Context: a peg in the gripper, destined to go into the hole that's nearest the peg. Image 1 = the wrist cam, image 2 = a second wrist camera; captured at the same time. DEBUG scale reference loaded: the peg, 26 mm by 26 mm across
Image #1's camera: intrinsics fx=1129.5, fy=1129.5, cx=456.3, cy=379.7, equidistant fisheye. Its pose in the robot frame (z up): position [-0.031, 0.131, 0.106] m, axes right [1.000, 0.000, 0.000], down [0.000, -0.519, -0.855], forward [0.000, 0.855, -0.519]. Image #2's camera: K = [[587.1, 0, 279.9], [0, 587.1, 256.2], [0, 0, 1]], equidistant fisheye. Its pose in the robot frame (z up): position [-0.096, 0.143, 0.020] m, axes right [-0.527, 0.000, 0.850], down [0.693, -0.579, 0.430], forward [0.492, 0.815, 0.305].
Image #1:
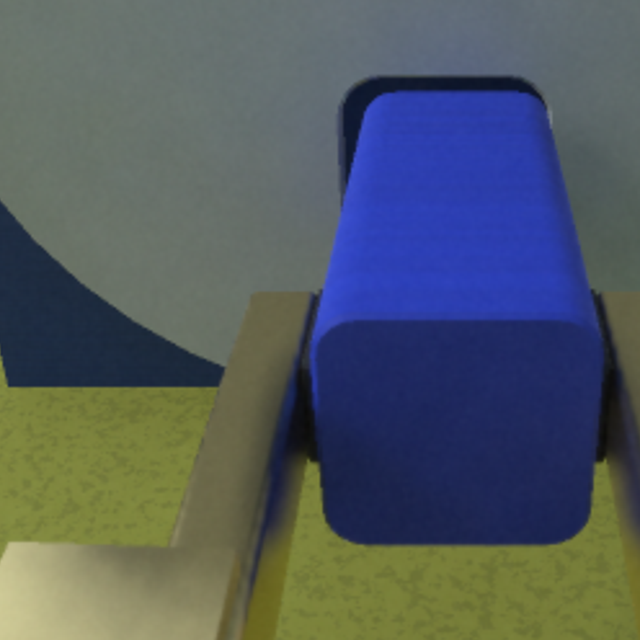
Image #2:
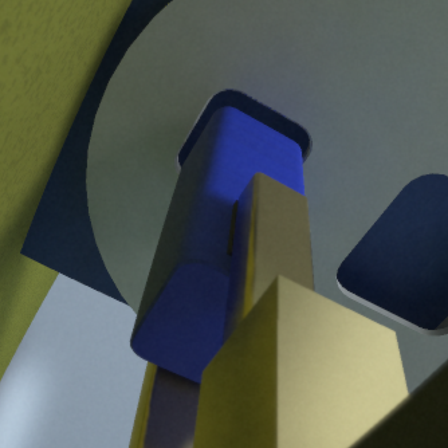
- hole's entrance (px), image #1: (444, 175)
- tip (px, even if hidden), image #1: (456, 177)
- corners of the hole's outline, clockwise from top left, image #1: (339, 79), (549, 78), (543, 267), (347, 267)
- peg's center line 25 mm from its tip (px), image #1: (456, 248)
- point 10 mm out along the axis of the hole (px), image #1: (444, 201)
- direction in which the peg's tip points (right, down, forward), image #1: [0.00, -0.52, 0.86]
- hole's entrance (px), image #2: (242, 154)
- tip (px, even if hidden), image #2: (240, 162)
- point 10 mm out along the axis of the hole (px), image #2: (240, 171)
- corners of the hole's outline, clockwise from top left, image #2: (221, 82), (319, 137), (261, 218), (168, 171)
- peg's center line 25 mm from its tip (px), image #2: (233, 210)
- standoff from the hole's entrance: 1.7 mm
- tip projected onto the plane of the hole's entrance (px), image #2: (240, 159)
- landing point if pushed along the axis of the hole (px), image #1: (456, 172)
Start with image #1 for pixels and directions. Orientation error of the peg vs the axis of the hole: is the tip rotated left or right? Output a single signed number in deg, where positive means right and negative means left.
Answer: 0
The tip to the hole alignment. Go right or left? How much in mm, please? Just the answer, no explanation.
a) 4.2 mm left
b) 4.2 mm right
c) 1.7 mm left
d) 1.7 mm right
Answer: c
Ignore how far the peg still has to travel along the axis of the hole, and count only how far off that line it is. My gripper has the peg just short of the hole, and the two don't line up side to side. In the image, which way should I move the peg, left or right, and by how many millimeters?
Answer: Left, 1.7 mm
